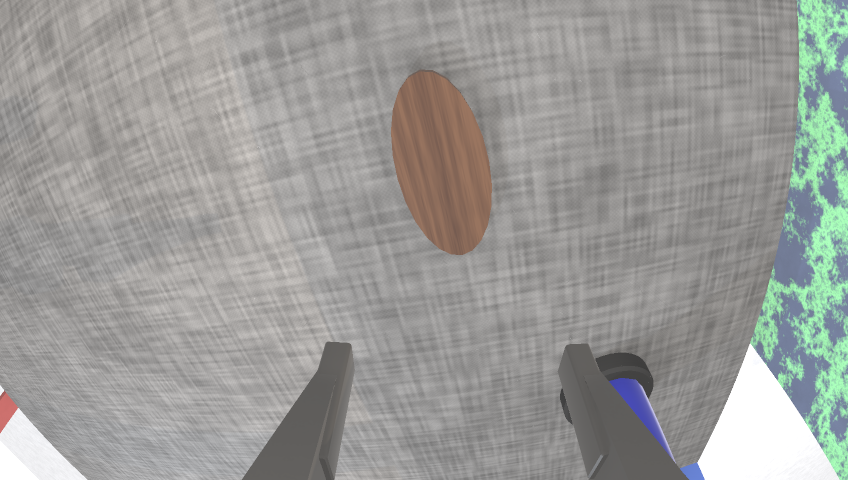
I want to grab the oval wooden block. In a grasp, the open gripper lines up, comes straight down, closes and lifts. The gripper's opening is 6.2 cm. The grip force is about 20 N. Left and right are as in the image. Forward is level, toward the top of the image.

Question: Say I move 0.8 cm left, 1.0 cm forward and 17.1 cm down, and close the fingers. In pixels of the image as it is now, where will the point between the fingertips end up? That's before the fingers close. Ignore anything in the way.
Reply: [431, 154]

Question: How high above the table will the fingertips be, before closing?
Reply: -1.0 cm

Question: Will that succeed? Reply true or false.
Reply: false

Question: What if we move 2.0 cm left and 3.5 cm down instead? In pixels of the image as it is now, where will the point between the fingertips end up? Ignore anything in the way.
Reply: [398, 291]

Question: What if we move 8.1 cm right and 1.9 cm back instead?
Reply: [675, 384]

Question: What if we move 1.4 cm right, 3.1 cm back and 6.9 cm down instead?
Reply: [478, 302]

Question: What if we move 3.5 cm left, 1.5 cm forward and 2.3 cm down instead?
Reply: [348, 273]
